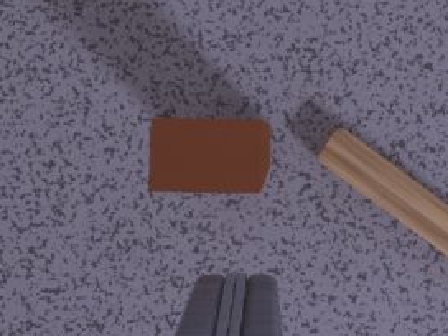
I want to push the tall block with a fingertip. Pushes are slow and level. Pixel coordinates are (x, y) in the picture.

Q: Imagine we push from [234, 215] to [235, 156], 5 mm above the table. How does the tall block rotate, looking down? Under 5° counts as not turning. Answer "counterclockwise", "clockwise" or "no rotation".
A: no rotation
